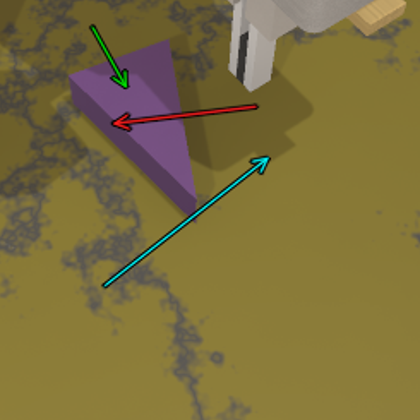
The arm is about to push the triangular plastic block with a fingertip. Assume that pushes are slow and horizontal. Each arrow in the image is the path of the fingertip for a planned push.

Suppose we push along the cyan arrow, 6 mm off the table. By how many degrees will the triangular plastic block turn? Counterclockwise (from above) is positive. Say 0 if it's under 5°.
45
